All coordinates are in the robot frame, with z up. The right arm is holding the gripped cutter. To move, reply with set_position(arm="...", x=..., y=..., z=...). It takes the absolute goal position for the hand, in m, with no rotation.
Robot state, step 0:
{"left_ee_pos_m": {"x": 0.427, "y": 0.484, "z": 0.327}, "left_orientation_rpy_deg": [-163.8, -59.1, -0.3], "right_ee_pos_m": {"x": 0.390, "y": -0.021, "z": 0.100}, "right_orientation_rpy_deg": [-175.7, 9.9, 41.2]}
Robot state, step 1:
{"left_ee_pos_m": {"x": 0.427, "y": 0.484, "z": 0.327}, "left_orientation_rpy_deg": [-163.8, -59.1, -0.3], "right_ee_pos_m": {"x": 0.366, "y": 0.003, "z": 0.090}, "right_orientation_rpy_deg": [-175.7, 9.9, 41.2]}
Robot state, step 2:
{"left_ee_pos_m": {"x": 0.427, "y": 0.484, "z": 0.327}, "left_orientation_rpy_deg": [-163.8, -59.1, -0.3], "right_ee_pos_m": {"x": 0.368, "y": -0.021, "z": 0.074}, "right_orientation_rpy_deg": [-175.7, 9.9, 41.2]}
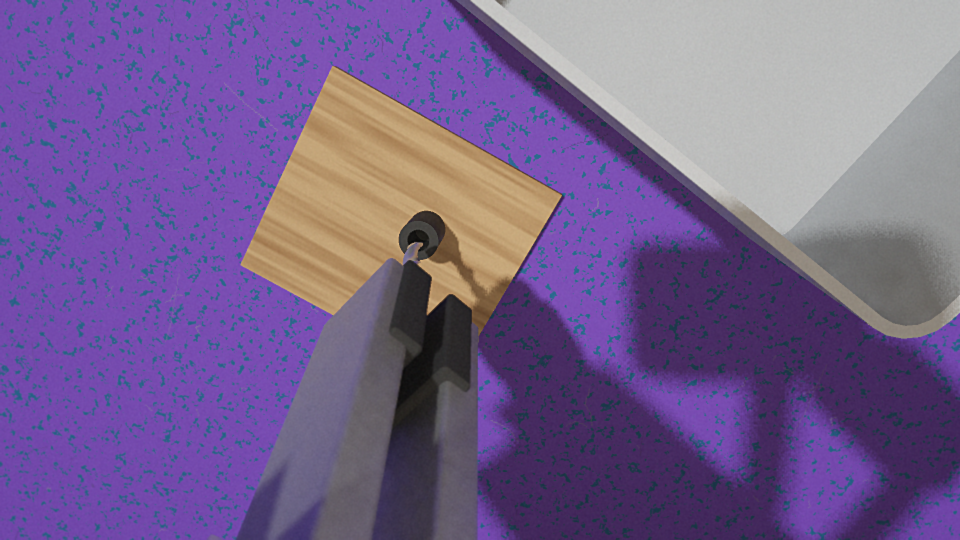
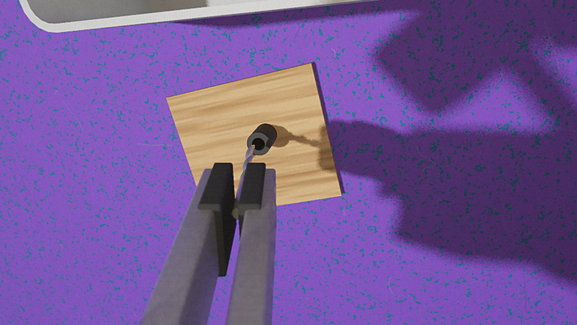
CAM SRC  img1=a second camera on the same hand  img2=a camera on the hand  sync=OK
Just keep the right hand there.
set_position(arm="right", x=0.368, y=-0.021, z=0.074)
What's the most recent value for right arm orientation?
[-175.7, 9.9, 41.2]
